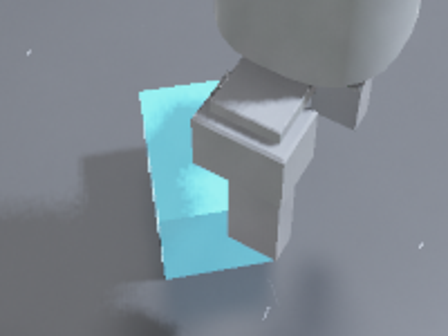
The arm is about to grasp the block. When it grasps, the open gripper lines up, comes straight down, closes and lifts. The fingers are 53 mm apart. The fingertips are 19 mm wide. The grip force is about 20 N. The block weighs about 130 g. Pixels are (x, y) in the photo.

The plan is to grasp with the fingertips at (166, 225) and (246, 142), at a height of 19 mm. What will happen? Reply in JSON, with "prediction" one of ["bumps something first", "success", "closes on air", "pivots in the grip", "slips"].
{"prediction": "bumps something first"}
